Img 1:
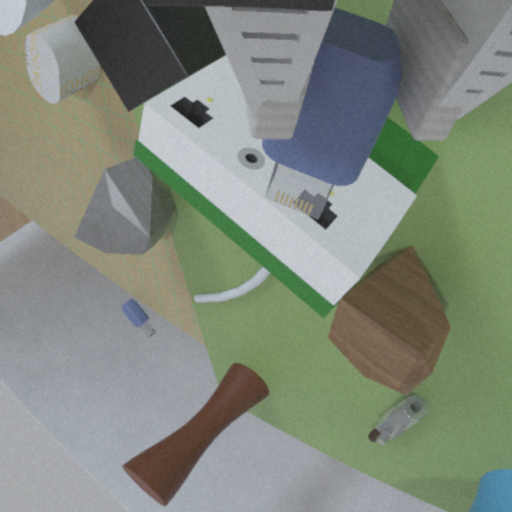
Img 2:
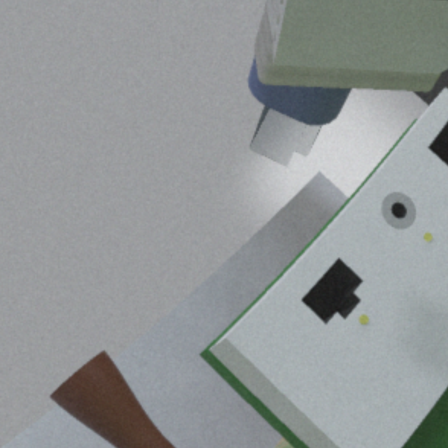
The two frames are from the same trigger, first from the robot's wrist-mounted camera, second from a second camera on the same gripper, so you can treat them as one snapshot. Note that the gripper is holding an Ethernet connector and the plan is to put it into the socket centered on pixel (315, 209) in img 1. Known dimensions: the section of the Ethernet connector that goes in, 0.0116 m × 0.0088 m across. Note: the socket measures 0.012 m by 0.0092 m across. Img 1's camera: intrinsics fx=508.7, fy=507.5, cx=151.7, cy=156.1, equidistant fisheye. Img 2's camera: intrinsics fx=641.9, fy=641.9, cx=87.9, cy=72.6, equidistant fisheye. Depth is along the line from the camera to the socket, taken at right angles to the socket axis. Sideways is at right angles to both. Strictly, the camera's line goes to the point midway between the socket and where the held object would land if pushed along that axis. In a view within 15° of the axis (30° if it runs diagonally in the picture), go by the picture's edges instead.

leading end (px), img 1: (296, 197)
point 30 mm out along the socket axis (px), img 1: (361, 135)
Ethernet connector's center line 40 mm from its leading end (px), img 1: (351, 37)
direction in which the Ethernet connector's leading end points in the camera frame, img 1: [0.00, 0.64, 0.77]
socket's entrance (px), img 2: (332, 290)
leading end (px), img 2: (280, 132)
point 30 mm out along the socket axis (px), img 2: (400, 242)
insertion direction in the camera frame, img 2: [-0.01, 0.53, 0.85]
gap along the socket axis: 27.7 mm
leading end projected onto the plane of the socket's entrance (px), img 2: (243, 196)
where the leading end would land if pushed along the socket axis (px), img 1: (256, 263)
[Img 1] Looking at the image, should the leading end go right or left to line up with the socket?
right
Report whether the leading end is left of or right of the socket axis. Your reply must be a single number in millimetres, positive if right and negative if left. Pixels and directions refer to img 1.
-5.3
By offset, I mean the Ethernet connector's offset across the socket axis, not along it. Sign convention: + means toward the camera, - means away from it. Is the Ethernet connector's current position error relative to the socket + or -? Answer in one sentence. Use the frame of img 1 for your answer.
The error is +.
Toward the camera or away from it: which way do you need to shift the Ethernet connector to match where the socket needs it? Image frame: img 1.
Away
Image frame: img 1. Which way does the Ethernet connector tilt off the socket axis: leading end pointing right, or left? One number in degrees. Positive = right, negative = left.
5
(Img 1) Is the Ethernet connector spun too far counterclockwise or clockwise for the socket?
Counterclockwise
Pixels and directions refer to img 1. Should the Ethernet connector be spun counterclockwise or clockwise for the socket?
Clockwise
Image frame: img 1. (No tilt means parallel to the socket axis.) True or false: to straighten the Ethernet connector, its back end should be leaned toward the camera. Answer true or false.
false
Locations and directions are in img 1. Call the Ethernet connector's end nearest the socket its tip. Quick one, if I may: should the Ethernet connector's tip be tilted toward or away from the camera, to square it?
Toward
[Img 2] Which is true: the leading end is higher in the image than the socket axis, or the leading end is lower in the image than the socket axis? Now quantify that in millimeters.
higher, 20.2 mm
